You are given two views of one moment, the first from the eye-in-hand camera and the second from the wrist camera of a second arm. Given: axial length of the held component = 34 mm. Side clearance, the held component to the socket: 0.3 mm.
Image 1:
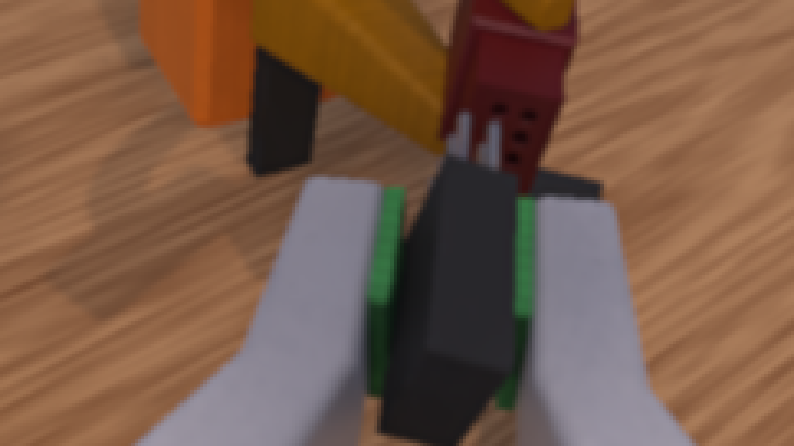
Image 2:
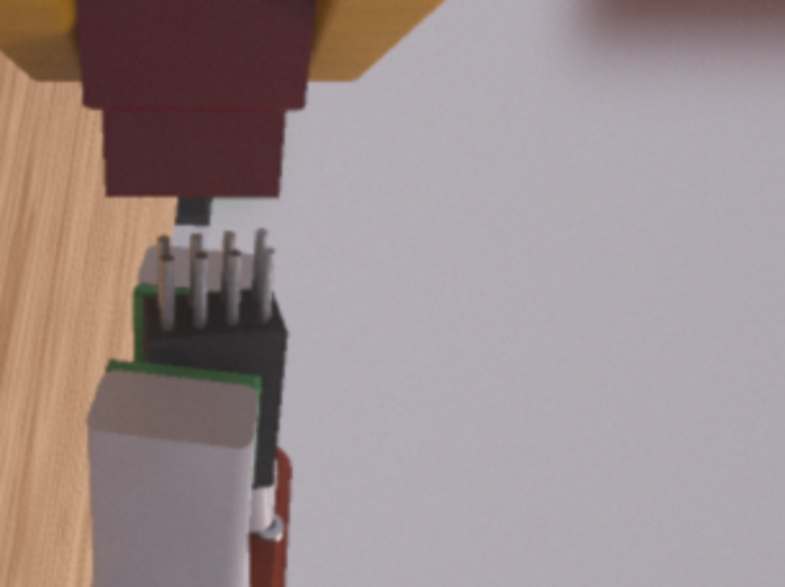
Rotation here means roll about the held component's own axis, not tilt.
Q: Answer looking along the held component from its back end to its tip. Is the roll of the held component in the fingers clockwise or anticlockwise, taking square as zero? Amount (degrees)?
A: 17° clockwise
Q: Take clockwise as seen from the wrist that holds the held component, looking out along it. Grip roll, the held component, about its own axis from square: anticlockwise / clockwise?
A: Clockwise
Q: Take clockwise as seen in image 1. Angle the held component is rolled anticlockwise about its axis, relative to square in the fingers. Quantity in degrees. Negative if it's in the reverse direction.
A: -17
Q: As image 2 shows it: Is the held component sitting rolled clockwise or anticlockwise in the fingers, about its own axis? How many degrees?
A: 17° anticlockwise
